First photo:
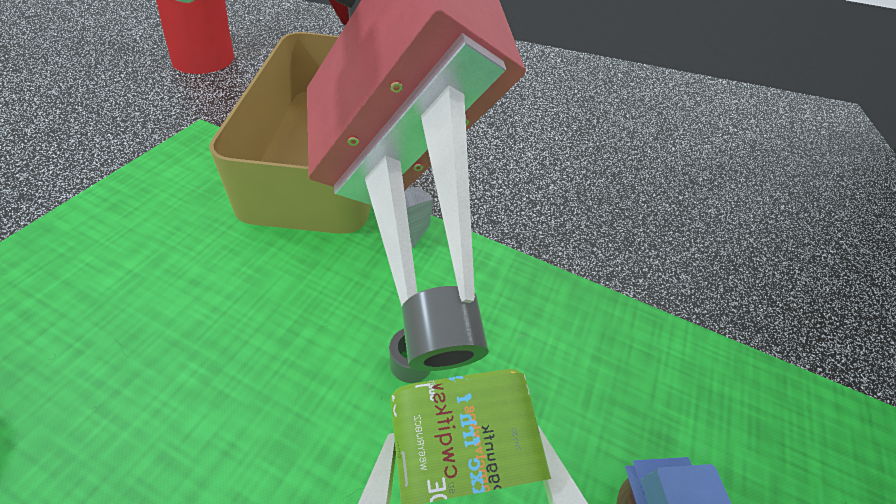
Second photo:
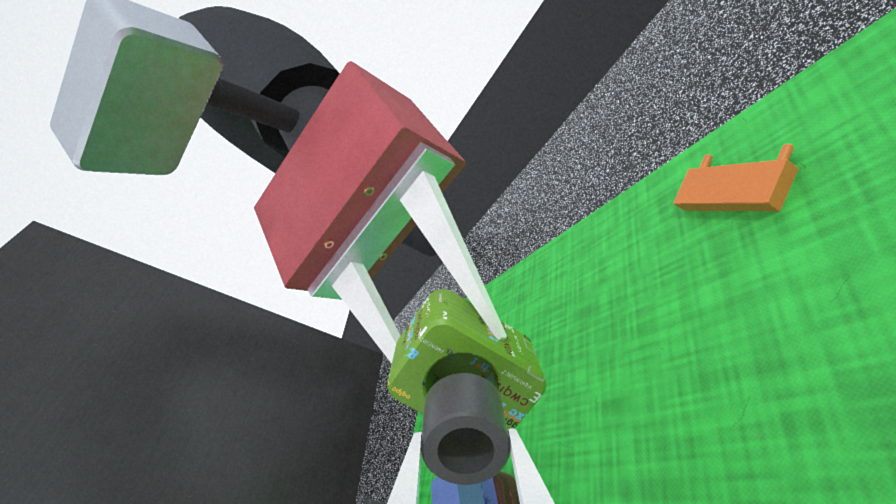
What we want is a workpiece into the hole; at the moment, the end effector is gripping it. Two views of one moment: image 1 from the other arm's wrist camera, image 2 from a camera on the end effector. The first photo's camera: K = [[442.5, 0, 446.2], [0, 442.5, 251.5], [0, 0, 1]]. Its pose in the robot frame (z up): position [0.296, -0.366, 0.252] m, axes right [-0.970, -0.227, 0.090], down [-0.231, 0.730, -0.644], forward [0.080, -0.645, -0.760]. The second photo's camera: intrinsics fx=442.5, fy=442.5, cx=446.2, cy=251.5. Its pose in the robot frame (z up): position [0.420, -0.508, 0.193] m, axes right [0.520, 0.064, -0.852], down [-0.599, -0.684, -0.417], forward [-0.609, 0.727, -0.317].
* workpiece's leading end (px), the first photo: (449, 358)
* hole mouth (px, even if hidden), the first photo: (455, 393)
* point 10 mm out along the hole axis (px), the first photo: (449, 362)
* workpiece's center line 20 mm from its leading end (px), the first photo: (439, 303)
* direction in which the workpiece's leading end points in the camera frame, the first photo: [0.17, 0.86, -0.48]
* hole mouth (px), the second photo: (462, 387)
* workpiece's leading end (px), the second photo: (463, 407)
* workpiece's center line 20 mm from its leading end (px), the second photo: (465, 449)
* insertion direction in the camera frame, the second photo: [0.00, -0.30, 0.95]
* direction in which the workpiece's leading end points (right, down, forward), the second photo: [0.00, -0.30, 0.95]
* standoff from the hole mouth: 11.4 mm
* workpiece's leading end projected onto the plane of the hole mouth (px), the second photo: (462, 387)
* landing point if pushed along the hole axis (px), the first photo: (455, 393)
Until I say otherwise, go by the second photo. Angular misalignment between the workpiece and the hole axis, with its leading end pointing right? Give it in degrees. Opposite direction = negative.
0
